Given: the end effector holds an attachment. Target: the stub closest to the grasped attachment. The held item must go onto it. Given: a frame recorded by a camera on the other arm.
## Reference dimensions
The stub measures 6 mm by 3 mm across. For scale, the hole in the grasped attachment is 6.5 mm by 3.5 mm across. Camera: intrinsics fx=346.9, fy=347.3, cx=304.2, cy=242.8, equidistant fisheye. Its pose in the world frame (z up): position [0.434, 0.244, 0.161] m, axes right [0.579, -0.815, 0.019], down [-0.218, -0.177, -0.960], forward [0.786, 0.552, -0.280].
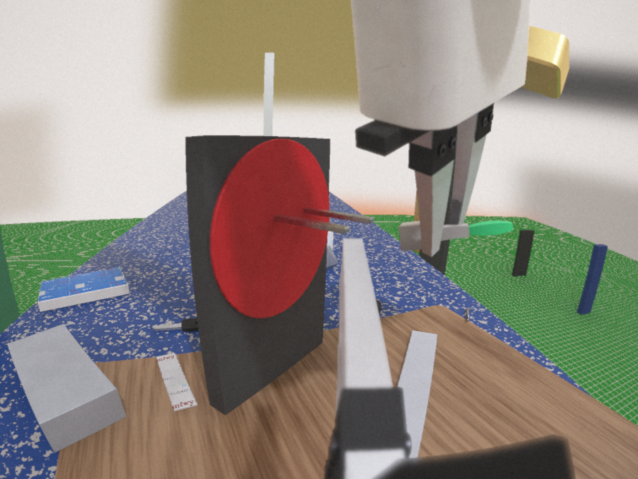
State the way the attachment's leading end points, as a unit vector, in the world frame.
[-0.21, 0.95, -0.22]

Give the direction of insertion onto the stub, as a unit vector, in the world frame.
[0.00, 1.00, 0.00]

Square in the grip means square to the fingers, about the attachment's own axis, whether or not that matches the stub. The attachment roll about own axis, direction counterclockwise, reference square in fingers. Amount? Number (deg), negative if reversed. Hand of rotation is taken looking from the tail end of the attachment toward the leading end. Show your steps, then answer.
Across its leading end, its midline runs from [400, 224] to [403, 248]
Square in the fingers, that would run from [399, 226] to [403, 246]
So it's rolled about 21° clockwise
Answer: -21

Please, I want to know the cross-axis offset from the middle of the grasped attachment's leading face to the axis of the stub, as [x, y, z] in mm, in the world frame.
[0.4, 0.0, -1.9]

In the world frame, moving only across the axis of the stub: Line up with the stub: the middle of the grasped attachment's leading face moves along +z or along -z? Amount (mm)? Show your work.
Move down in the image ≈ 1.8 mm, along [-0.26, 0.00, -0.96]
Move farther from the camera ≈ 0.9 mm, along [0.96, 0.00, -0.26]
z: 1.8 × -0.96 + 0.9 × -0.26 = -2.0 mm
Answer: 2.0 mm -z

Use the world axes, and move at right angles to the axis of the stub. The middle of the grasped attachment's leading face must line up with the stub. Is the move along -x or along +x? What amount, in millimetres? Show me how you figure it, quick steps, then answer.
Move down in the image ≈ 1.8 mm, along [-0.26, 0.00, -0.96]
Move farther from the camera ≈ 0.9 mm, along [0.96, 0.00, -0.26]
x: 1.8 × -0.26 + 0.9 × 0.96 = 0.4 mm
Answer: 0.4 mm +x

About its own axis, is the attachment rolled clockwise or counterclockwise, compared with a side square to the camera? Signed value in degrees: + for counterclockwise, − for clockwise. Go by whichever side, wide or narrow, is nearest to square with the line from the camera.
9

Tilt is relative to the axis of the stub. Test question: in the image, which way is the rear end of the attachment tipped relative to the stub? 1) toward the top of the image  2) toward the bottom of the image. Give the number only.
1

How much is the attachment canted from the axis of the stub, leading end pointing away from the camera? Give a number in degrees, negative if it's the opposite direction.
-9

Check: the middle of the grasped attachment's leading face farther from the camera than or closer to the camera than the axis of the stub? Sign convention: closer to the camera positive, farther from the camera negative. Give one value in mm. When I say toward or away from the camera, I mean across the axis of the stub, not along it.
0.9
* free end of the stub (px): [347, 230]
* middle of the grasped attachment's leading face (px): [401, 236]
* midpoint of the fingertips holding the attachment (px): [443, 238]
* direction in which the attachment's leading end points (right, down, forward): [-0.90, 0.09, 0.42]
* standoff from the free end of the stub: 29.4 mm
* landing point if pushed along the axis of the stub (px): [347, 226]
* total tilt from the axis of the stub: 18°
